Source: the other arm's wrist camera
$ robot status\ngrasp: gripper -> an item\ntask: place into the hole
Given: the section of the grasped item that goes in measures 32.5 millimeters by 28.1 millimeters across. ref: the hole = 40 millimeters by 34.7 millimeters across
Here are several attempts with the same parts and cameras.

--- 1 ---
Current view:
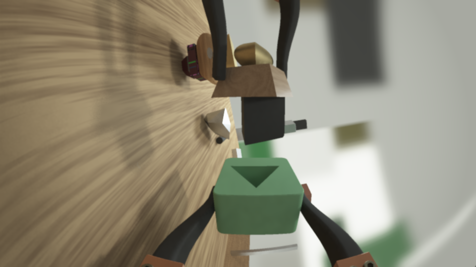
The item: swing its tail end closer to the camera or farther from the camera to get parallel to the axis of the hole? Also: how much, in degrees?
0°

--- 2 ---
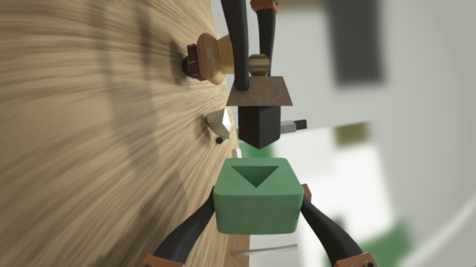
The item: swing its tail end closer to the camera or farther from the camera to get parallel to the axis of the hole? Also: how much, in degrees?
0°

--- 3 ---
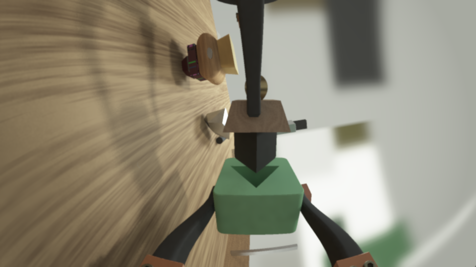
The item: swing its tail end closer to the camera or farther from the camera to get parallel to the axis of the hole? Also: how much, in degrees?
0°

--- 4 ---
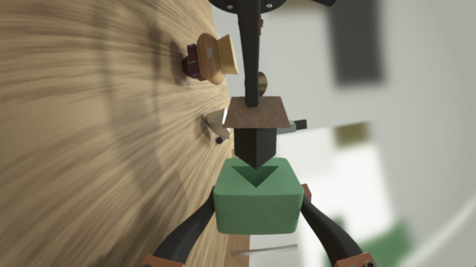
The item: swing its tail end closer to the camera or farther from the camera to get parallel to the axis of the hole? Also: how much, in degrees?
0°

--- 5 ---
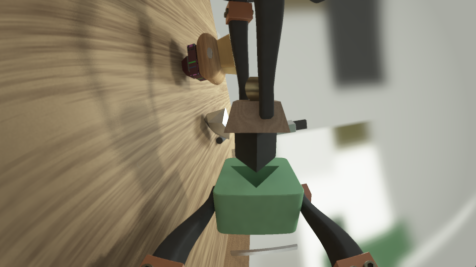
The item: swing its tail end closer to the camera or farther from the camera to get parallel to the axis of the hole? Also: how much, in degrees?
farther, 1°

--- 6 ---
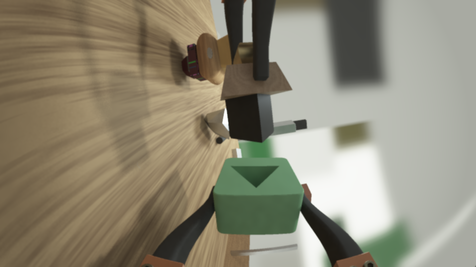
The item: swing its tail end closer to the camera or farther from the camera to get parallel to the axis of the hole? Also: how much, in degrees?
closer, 3°

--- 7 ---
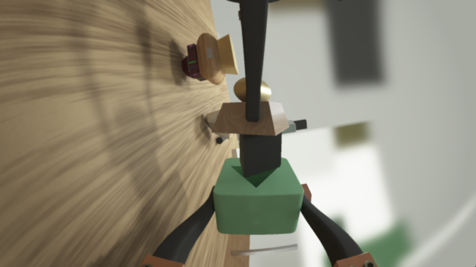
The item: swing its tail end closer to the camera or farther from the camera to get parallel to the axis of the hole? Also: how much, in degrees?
closer, 4°

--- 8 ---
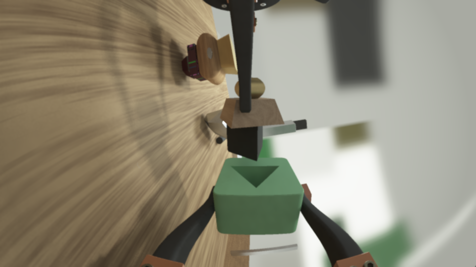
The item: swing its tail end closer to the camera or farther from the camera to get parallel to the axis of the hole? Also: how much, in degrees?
farther, 2°
